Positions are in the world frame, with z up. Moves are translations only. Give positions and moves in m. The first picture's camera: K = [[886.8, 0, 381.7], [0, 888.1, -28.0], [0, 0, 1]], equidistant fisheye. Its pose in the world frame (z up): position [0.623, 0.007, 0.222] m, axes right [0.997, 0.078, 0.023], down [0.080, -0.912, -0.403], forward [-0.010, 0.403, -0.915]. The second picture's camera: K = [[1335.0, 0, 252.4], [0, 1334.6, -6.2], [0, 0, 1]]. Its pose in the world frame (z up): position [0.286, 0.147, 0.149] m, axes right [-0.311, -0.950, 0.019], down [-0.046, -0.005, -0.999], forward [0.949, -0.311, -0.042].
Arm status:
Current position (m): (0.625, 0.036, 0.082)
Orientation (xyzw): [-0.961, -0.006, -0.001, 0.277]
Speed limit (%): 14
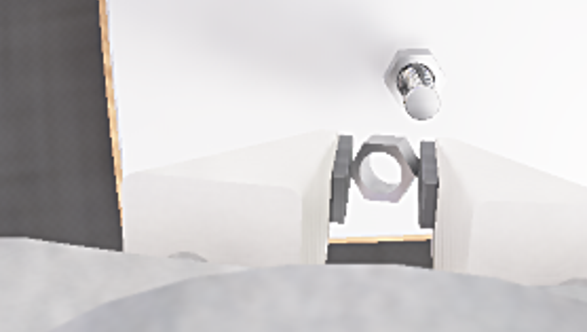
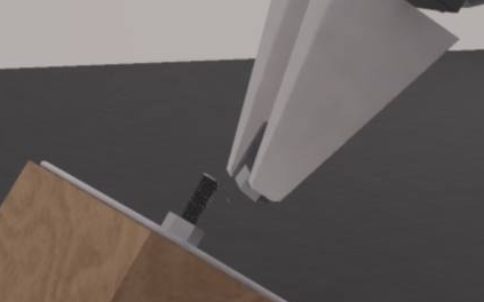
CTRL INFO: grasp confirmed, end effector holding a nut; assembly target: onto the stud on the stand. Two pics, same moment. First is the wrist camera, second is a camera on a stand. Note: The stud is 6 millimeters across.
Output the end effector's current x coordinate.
0.625
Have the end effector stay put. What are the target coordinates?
(0.625, 0.036, 0.082)
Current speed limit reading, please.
14%
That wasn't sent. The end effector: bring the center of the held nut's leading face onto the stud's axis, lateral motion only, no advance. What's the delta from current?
(0.005, 0.008, 0.005)
